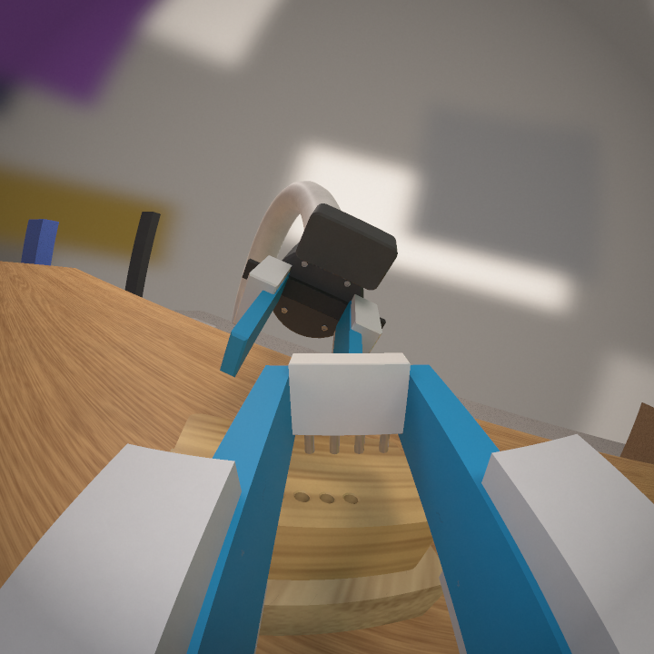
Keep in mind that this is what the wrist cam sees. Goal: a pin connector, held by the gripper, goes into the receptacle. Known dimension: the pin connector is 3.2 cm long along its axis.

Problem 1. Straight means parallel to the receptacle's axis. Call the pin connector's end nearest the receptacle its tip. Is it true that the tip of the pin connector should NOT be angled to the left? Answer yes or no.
no

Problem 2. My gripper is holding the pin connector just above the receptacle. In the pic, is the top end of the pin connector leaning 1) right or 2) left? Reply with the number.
2

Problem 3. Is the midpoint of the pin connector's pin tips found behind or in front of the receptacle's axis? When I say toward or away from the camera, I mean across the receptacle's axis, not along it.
behind

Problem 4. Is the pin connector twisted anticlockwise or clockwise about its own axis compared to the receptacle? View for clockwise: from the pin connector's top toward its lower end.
clockwise

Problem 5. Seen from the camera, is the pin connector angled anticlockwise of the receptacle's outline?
No

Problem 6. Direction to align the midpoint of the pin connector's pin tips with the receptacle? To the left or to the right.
left

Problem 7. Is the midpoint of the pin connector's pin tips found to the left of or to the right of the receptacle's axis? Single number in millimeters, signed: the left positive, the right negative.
-4.9

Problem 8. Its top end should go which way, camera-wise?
Away from the camera.

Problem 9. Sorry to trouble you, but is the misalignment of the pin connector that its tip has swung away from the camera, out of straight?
Yes
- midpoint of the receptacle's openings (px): [315, 496]
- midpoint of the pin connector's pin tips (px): [346, 451]
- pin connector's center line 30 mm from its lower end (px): [349, 366]
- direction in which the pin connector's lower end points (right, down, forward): [0.01, 0.97, 0.23]
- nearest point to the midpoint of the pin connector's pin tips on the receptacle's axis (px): [324, 466]
